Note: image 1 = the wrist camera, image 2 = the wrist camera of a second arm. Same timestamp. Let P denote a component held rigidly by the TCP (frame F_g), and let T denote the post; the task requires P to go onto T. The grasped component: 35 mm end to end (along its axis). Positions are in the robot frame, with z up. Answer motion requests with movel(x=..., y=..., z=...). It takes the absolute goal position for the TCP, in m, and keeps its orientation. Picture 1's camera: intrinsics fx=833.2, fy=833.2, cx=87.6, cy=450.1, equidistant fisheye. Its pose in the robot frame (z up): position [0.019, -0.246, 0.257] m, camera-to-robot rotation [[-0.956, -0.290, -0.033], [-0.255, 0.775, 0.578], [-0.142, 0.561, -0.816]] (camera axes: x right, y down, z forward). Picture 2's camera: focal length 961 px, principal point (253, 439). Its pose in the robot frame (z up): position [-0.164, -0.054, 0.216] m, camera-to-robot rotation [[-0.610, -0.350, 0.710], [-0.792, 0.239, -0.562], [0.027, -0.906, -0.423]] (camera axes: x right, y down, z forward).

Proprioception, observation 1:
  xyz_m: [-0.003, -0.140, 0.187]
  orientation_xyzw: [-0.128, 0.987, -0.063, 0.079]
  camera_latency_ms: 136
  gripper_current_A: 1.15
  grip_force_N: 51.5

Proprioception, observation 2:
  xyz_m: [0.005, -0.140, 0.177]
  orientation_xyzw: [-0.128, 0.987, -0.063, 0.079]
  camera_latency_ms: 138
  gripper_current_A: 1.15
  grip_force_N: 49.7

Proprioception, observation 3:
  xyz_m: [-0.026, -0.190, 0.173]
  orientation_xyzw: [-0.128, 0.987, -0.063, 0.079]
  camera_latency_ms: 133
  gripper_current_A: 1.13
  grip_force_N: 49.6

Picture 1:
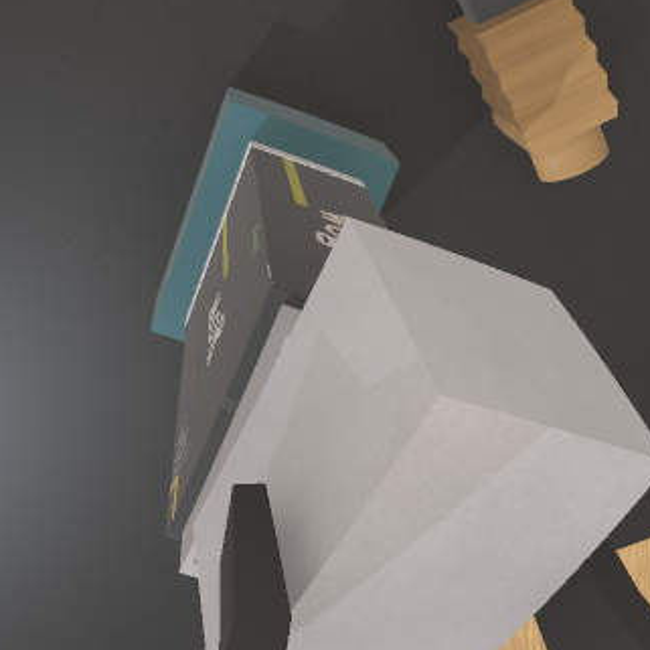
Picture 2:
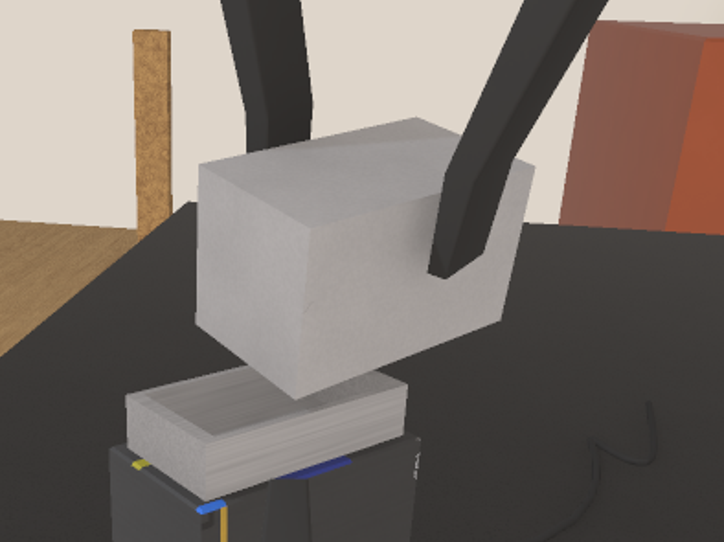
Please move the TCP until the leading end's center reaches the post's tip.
movel(x=-0.027, y=-0.168, z=0.163)
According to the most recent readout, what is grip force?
49.6 N
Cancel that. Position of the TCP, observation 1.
[-0.003, -0.140, 0.187]
